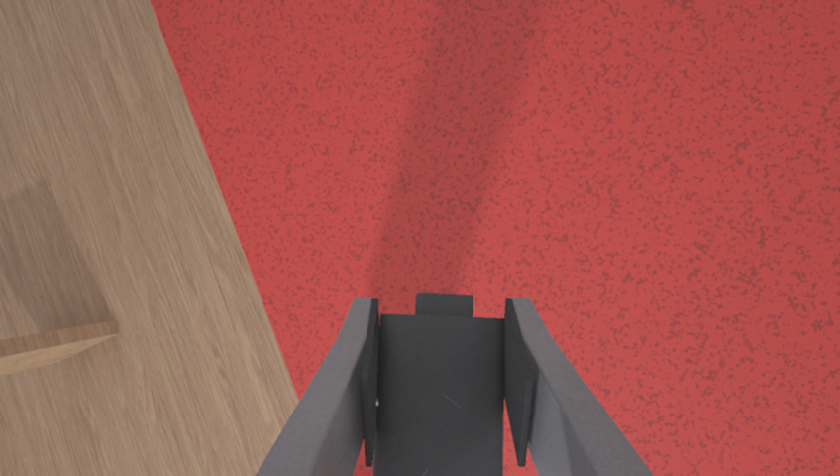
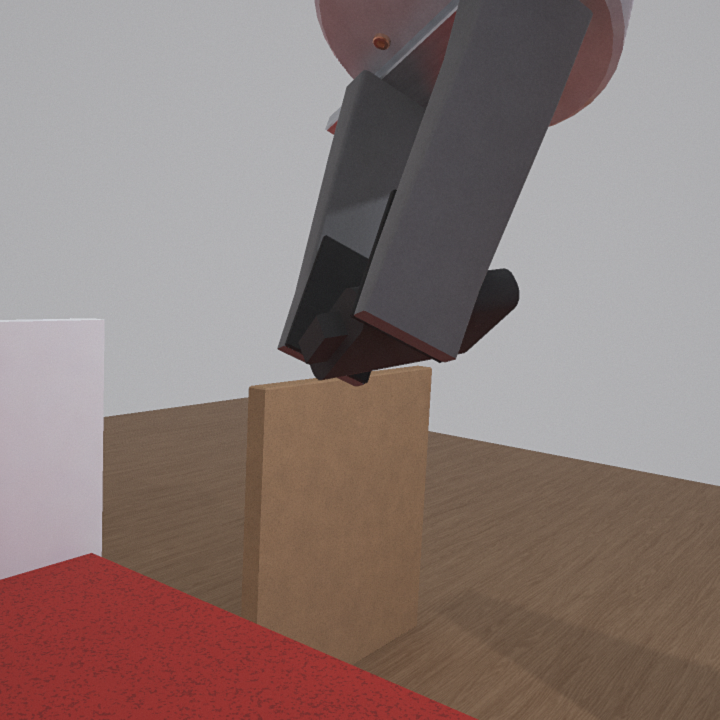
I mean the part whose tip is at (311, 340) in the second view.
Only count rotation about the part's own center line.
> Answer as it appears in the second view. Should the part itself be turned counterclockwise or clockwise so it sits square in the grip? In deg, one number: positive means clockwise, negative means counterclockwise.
16.9
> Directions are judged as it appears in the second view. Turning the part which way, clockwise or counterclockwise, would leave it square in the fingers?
clockwise
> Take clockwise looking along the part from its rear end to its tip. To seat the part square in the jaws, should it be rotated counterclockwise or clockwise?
counterclockwise
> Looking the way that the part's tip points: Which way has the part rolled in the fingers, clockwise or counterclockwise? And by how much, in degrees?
16.9° clockwise
